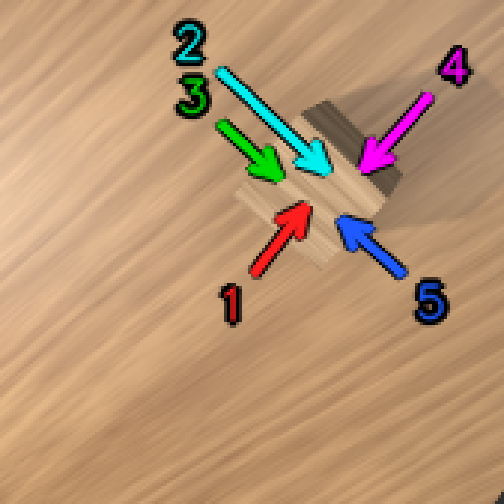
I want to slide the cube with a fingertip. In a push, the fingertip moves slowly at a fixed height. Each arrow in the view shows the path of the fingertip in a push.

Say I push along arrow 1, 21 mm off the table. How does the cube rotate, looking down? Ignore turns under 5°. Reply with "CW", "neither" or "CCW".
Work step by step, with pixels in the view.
The push goes from (255, 272) to (304, 208).
In the view, it goes mostly up.
The center of mass is at (324, 184). Projected to the push's height, it's at (320, 187).
The push's line passes through the center of mass.
Pushing up, through the center of mass, slides it with almost no turn.
Answer: neither
